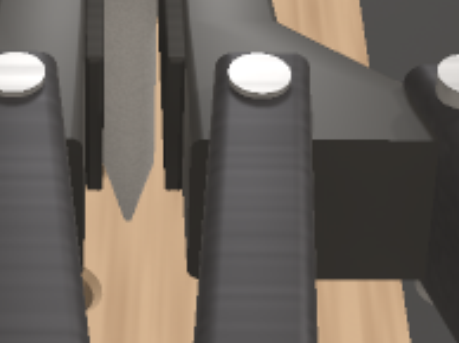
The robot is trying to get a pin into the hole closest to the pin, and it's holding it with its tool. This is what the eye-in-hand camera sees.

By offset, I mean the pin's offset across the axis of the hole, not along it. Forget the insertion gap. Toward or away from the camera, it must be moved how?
Toward the camera

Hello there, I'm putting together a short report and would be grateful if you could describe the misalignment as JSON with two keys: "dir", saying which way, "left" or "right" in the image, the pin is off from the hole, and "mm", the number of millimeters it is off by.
{"dir": "right", "mm": 5}

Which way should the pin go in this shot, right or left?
It should go left.

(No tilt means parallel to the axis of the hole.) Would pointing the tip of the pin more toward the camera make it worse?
No

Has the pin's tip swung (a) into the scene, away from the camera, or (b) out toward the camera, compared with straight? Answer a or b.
a

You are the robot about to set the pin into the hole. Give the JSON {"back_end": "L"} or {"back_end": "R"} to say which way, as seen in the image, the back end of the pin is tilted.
{"back_end": "L"}
